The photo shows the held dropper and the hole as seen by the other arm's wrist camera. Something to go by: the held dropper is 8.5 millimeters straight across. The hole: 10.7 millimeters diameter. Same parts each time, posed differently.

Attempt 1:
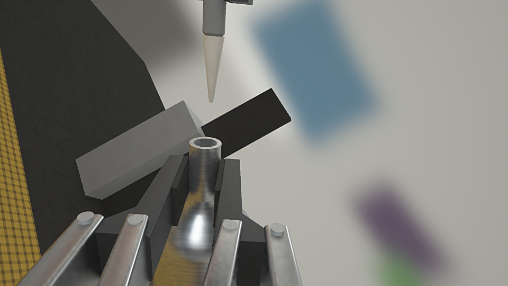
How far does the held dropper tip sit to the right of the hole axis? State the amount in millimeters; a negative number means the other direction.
1.9
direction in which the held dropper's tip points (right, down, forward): [-0.09, 0.93, 0.36]

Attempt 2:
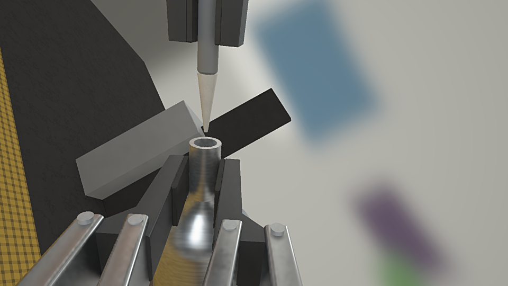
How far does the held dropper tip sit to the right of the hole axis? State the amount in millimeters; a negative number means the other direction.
0.0
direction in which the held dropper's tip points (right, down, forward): [-0.09, 0.93, 0.37]

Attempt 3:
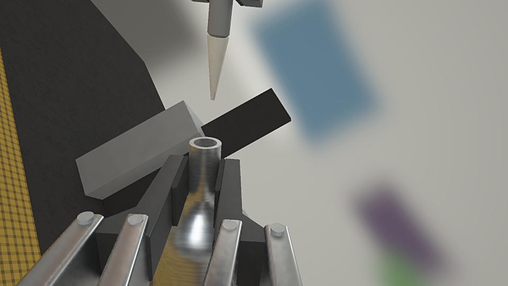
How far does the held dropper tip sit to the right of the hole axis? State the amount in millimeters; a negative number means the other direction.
2.5
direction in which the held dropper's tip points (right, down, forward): [-0.15, 0.87, 0.47]

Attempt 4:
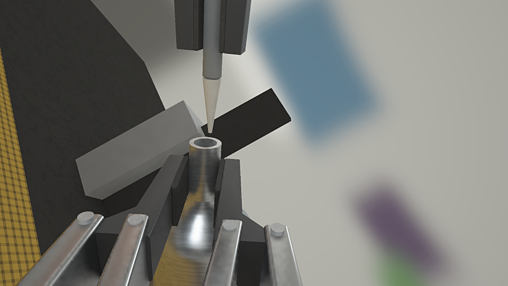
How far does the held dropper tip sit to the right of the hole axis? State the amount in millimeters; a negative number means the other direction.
2.0
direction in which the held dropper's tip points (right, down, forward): [-0.09, 0.93, 0.37]

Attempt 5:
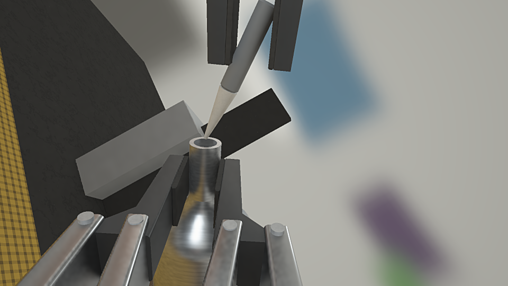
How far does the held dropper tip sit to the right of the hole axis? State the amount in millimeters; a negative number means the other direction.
-0.1
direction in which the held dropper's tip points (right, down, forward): [-0.45, 0.82, 0.35]

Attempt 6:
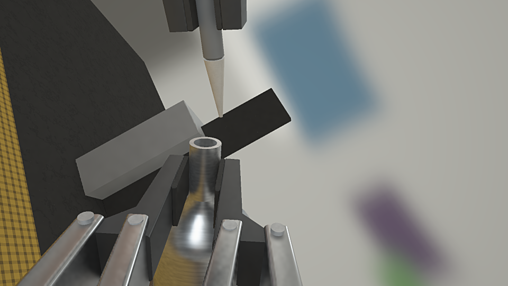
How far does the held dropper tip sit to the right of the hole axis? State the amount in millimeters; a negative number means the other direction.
6.5
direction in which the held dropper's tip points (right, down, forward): [0.05, 0.86, 0.50]

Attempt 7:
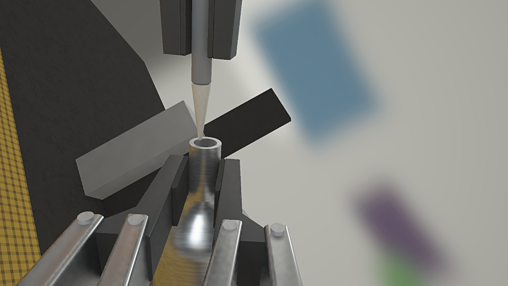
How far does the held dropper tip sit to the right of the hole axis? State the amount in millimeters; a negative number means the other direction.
-2.5
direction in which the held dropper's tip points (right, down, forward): [-0.09, 0.93, 0.37]
